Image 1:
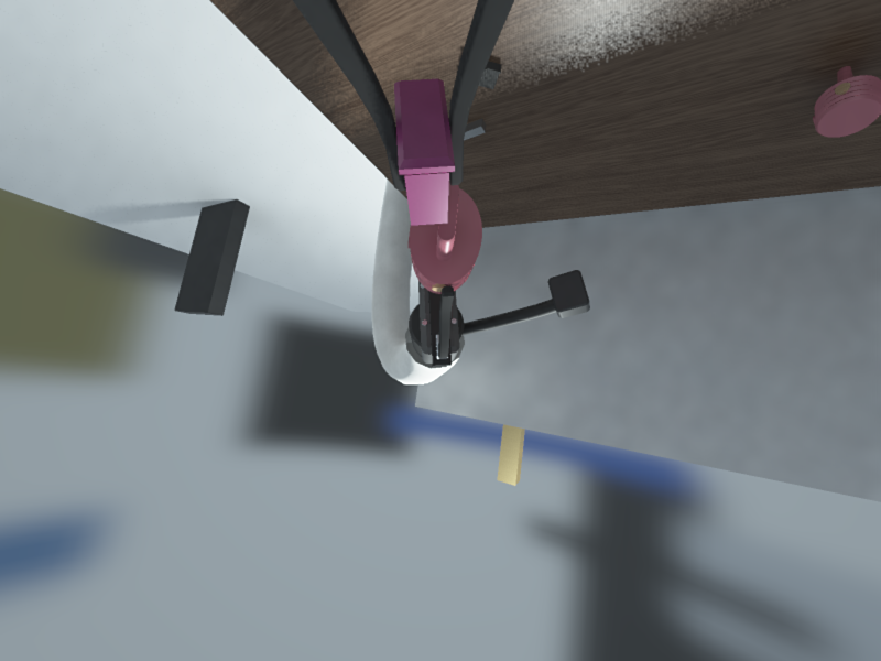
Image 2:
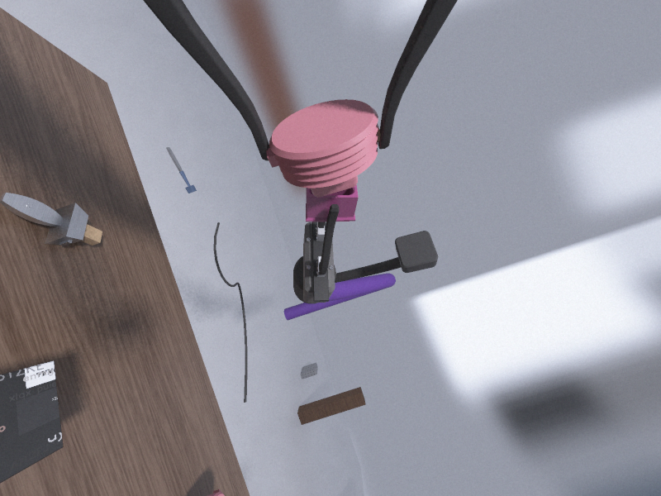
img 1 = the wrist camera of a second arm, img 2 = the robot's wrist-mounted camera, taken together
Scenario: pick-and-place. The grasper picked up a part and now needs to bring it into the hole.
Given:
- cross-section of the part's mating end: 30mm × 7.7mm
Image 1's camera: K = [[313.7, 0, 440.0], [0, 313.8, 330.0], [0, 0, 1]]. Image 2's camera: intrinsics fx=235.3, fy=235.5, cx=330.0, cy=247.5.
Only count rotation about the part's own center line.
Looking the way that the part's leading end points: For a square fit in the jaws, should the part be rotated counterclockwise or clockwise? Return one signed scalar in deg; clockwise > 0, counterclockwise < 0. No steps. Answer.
9
